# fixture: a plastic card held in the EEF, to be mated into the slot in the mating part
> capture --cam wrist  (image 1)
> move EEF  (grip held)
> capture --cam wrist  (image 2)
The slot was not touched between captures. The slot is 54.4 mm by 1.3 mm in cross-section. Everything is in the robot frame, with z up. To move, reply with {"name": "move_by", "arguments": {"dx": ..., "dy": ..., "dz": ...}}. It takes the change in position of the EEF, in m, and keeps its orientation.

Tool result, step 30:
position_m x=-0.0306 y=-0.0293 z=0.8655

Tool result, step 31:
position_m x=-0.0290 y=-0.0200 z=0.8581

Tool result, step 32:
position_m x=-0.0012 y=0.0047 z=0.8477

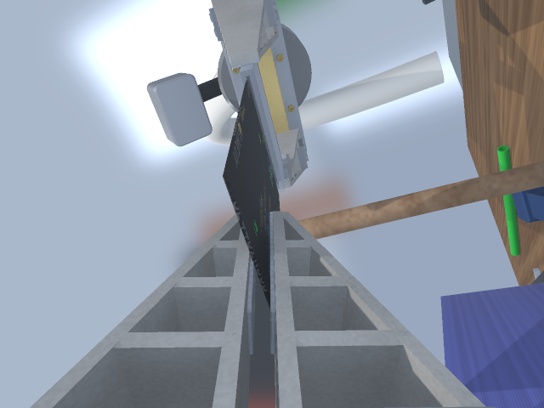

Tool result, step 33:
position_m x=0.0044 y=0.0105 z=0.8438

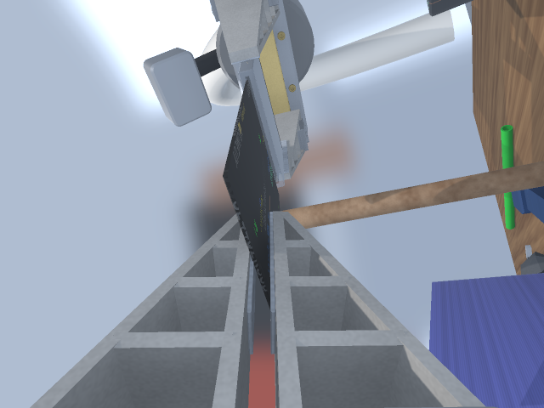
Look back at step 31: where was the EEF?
x=-0.0290 y=-0.0200 z=0.8581
